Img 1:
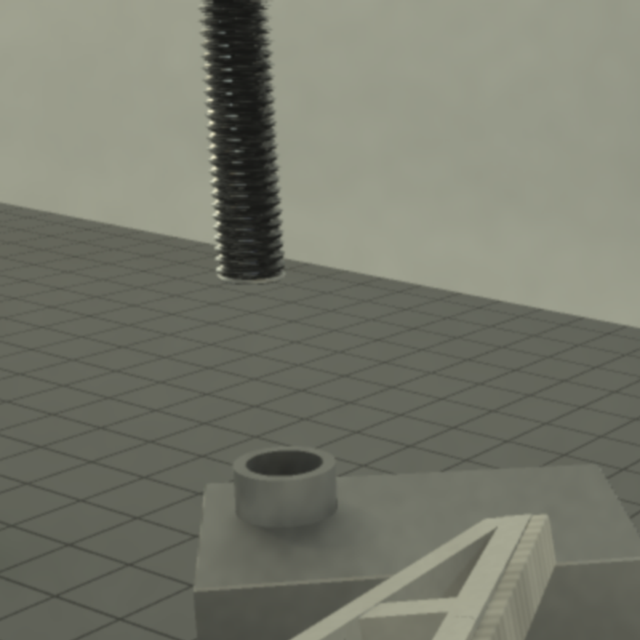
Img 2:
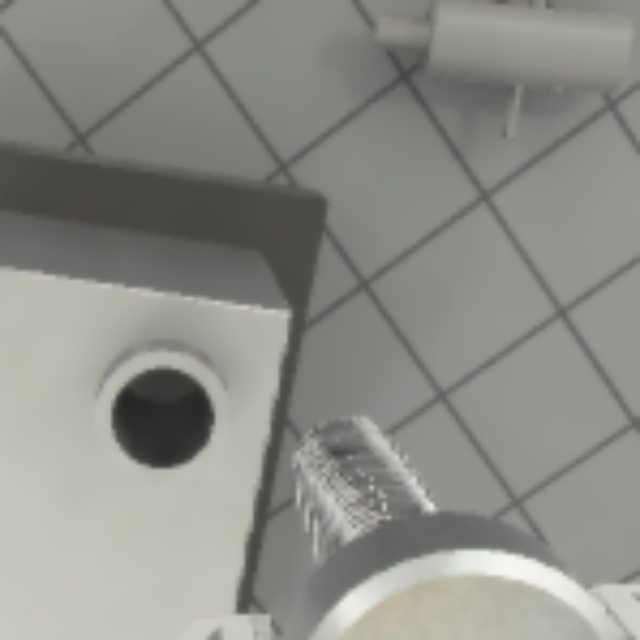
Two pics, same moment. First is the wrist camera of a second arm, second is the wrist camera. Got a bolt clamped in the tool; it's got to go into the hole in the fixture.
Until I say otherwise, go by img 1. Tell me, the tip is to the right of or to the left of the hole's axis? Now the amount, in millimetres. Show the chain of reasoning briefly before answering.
Tip at (251, 277), hole at (284, 462)
Gap along the axis ≈ 28.3 mm
Pushed straight in, it lands at (260, 428)
Its miss has a component of 21.9 px to the left
Scale that way ≈ 5.86 px/mm
Offset = 21.9 / 5.86 = 3.7 mm
So: 3.7 mm left
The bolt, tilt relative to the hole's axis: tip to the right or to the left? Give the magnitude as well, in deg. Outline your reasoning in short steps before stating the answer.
Tip at (251, 277)
30 mm back along its center line: (240, 105)
If it were straight, that would be at (241, 105)
The difference has a component of 0.6 px to the left
At about 6.19 px/mm, that's 0.6 / 6.19 = 0.1 mm
Its back end leans asin(0.1 / 30) = 0° that way
So: 0°
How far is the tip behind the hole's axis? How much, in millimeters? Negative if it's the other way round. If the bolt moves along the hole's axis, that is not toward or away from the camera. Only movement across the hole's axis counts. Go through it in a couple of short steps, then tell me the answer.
Img 1: tip at (251, 277), hole at (284, 462)
Img 2: tip at (346, 468), hole at (162, 418)
Let g be the gap along the axis, d the offset away from img 1's camera, and s the offset to the right in img 1
s ≈ -3.7 mm
In img 1 it looks 33.2 mm out along the axis: 0.94 g + 0.35 d = 33.2
In img 2 it looks 19.5 mm across the axis (right is positive): 0.99 d - 0.16 s = 19.5
Solving: g = 28.2 mm, d = 19.1 mm
So: 19.1
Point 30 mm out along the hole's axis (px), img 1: (275, 294)
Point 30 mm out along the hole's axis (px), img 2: (163, 481)
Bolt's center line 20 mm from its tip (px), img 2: (371, 522)
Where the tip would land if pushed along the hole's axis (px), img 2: (319, 410)
